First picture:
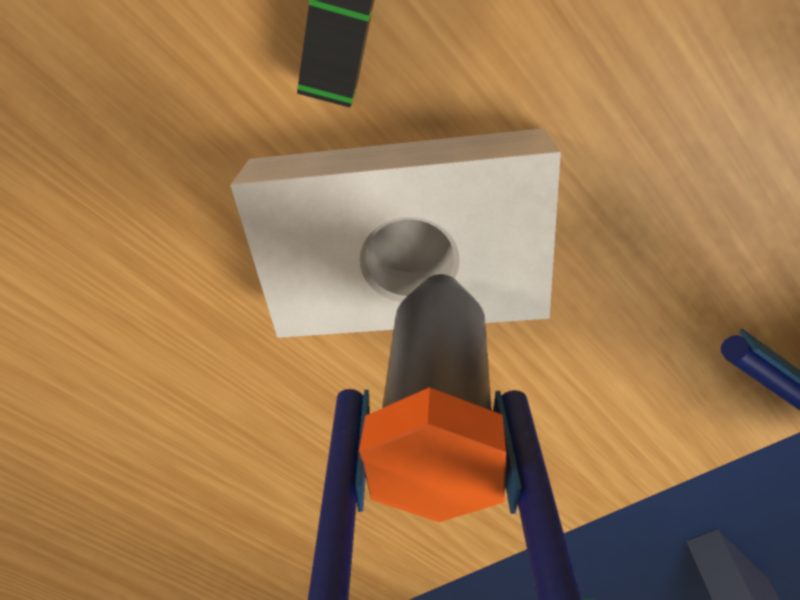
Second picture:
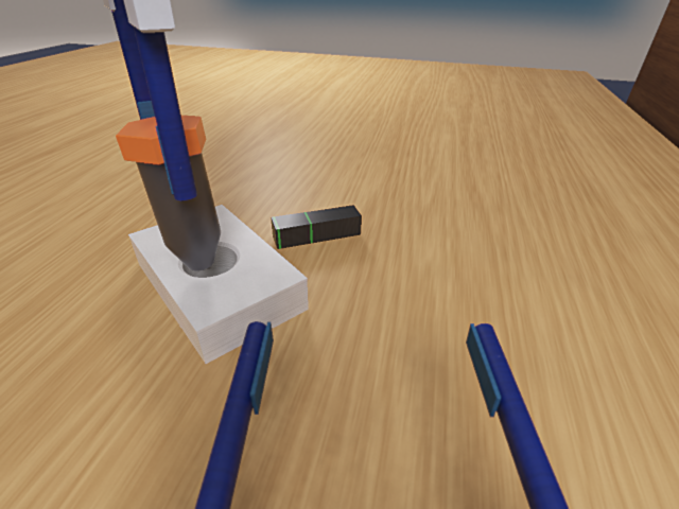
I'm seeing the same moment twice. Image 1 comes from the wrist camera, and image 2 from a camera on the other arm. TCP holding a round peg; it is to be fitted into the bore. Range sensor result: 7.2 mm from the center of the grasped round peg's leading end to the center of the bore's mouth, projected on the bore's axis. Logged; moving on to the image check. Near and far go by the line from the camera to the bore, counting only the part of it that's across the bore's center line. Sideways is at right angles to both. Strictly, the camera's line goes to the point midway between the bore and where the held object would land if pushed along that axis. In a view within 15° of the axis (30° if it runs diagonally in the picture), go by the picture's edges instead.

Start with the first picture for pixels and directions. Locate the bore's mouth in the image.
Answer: (409, 262)

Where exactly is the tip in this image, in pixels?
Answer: (440, 290)

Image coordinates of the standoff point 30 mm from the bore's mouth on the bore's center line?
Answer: (408, 310)

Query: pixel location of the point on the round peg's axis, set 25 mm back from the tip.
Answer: (439, 335)

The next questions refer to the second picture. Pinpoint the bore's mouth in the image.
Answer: (209, 258)

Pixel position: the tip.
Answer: (200, 263)

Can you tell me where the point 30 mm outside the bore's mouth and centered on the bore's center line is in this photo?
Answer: (200, 216)

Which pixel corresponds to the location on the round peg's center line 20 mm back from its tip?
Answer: (192, 233)

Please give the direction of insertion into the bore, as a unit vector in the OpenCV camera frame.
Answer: [-0.02, 0.81, 0.59]

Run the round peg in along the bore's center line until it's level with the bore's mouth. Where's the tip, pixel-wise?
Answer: (203, 272)

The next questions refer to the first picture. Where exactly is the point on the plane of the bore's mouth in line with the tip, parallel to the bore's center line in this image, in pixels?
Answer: (440, 280)

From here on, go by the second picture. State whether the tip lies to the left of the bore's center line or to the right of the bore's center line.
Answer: Left

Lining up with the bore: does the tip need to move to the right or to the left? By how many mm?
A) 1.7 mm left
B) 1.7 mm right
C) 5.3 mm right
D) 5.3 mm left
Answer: C

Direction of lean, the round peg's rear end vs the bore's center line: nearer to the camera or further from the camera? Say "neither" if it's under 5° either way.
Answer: neither

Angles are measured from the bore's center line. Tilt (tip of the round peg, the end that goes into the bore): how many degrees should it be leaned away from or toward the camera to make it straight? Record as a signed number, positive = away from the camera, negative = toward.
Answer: 3°

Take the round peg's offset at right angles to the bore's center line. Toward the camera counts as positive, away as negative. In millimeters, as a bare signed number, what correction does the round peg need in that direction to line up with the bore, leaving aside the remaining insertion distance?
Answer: -12.8

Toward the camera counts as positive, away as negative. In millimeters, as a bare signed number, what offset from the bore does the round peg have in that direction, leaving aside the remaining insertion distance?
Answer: 12.8

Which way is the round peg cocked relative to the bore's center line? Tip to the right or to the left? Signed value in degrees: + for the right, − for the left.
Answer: 2

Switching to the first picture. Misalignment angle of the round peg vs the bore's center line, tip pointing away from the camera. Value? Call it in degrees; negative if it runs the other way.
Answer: -2
